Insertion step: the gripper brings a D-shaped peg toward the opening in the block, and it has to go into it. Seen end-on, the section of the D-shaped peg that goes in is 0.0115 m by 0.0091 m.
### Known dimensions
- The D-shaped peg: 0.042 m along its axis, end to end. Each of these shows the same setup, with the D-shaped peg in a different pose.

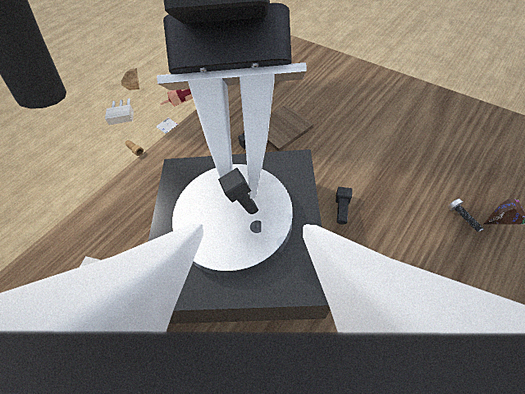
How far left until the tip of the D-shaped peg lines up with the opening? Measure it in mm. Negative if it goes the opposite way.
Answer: -0.2
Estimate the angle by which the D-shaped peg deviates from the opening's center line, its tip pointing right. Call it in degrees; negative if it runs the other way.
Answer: 16
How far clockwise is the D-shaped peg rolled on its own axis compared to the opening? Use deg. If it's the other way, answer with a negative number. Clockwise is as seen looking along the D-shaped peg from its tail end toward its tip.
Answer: -23
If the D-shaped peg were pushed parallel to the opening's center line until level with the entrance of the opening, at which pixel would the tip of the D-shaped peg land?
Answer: (256, 223)
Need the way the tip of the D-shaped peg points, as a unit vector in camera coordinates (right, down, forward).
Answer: [0.36, 0.49, 0.80]

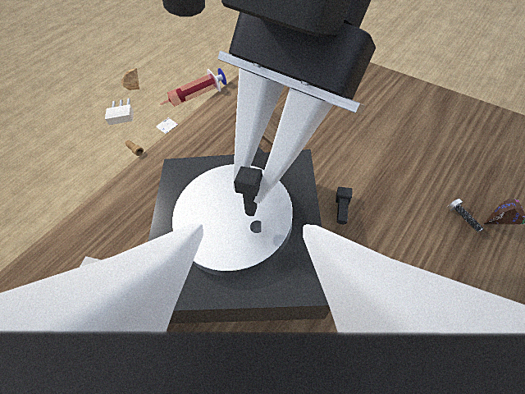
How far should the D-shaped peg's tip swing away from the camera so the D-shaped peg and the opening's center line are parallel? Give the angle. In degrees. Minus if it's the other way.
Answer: 8
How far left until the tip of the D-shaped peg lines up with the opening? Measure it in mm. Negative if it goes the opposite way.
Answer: -1.6
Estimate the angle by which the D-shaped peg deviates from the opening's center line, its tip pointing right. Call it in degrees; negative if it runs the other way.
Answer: -3
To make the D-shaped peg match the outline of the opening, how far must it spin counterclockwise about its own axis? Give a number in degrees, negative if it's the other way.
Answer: 16
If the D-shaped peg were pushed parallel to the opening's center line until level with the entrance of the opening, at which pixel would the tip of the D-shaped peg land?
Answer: (254, 224)
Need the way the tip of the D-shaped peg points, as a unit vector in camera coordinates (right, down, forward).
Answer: [0.05, 0.64, 0.76]
